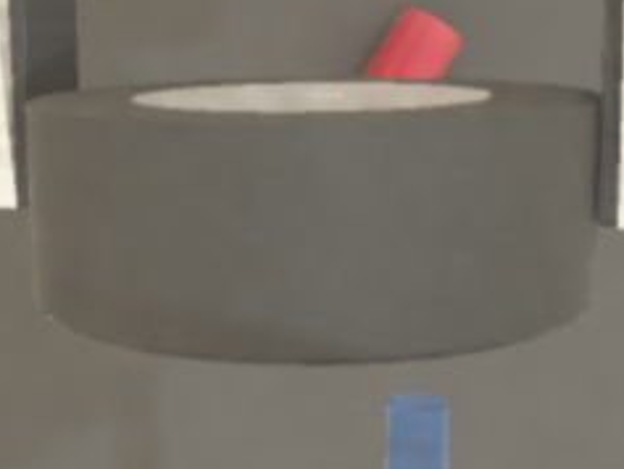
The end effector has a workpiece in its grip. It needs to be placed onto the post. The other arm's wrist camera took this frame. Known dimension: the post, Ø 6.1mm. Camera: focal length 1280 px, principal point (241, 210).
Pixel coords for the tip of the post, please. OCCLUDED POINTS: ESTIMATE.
(417, 399)

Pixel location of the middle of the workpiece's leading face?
(312, 289)

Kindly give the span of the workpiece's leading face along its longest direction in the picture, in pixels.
558 px

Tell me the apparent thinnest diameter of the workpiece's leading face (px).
129 px

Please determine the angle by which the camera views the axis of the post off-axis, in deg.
76 degrees

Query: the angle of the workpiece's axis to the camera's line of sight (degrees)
77 degrees

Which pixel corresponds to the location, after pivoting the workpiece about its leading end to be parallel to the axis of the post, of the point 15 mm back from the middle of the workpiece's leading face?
(312, 142)

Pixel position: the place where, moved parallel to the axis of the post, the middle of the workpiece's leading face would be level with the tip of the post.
(311, 393)

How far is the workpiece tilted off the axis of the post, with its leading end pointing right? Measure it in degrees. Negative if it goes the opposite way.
1

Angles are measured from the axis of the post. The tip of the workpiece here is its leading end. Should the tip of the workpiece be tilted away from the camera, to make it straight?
No

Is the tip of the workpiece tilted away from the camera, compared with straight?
Yes

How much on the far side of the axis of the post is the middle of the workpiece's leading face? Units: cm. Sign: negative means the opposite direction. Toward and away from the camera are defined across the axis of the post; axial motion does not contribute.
0.13
